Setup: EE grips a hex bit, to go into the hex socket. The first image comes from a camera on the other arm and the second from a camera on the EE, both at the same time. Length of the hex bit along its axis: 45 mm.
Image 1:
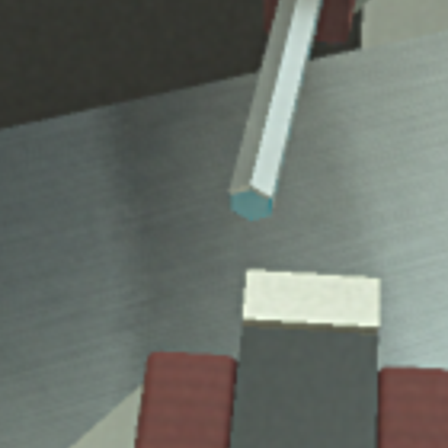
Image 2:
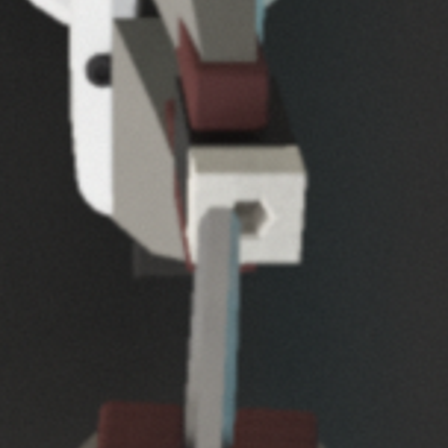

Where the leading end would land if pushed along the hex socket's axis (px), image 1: [241, 282]
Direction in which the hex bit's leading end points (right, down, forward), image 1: [-0.14, 0.77, -0.63]
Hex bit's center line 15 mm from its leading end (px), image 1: [279, 85]
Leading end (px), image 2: [219, 220]
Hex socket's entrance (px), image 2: [248, 219]
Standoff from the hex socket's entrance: 10.1 mm
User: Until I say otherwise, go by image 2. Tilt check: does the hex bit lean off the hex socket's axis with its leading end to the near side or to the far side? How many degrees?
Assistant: 4° to the near side
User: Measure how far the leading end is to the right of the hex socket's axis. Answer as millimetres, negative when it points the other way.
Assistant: -2.8
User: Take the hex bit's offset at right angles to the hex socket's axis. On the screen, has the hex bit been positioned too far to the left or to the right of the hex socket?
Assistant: It has been positioned too far to the left.
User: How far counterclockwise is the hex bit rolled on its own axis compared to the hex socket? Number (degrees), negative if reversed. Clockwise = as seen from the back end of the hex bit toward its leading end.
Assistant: 0
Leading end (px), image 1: [249, 205]
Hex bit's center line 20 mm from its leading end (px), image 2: [213, 352]
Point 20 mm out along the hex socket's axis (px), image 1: [319, 180]
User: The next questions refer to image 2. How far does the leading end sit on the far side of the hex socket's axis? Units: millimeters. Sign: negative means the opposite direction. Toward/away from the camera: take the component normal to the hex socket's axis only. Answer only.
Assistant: -6.4
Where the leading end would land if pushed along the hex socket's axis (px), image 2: [209, 170]
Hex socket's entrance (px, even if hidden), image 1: [310, 328]
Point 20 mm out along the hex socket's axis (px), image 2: [274, 323]
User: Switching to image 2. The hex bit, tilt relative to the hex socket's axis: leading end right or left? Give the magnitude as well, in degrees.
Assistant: 9° right
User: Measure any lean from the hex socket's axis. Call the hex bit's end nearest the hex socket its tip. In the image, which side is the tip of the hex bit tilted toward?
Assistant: Right
